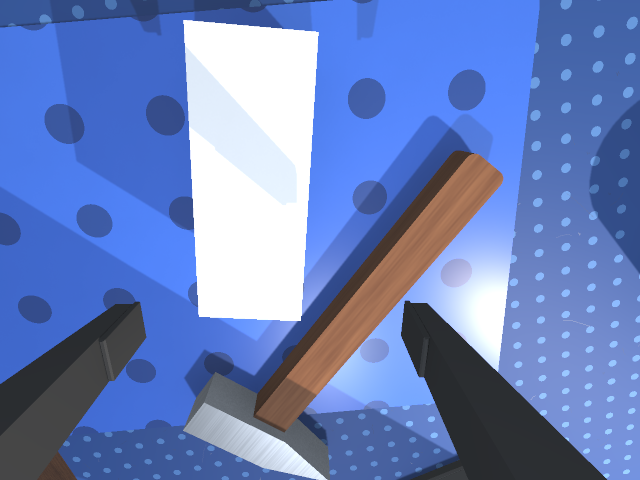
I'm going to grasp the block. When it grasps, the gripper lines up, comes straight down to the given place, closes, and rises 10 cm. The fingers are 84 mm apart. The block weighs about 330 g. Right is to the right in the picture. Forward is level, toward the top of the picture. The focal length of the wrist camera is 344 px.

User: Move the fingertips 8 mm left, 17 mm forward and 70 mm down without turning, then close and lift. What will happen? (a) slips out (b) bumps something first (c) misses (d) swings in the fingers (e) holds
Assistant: e
